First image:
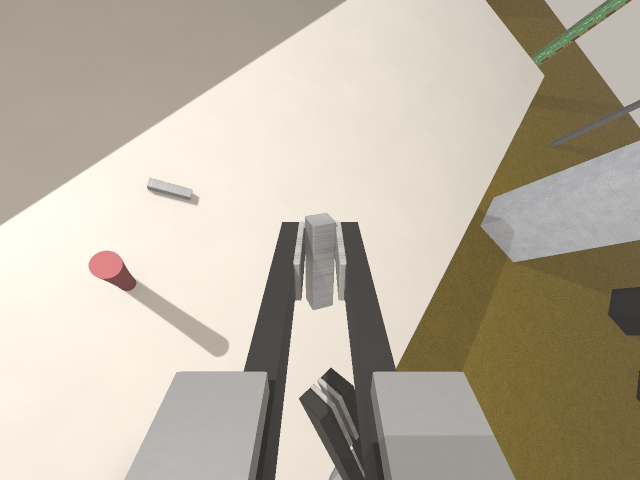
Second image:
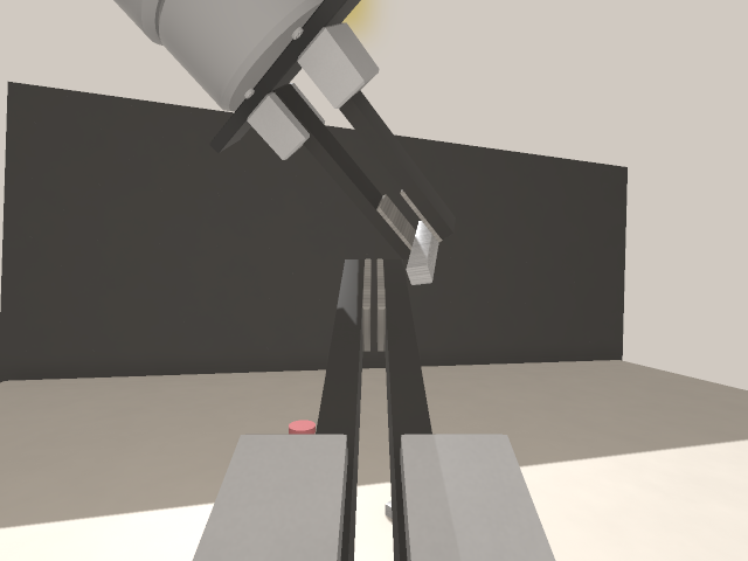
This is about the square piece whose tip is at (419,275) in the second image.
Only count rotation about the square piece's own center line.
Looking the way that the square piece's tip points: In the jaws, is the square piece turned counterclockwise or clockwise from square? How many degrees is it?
22° counterclockwise
